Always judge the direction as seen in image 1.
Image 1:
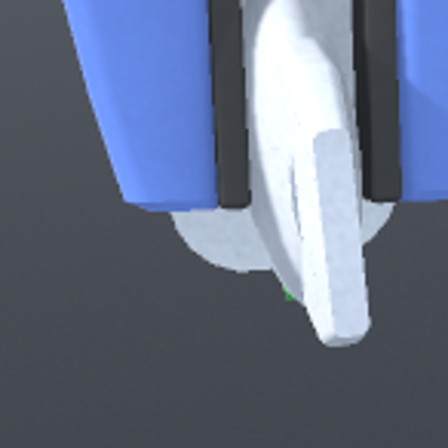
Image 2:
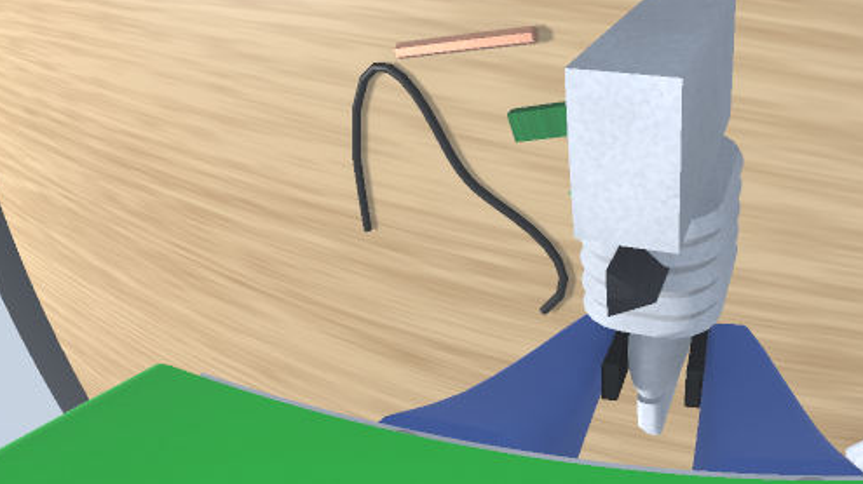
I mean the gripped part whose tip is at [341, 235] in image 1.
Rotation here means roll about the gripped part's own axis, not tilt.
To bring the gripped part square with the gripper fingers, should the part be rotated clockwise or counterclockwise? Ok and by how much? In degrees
7 deg clockwise
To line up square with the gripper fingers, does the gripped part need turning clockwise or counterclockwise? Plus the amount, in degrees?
7 deg clockwise
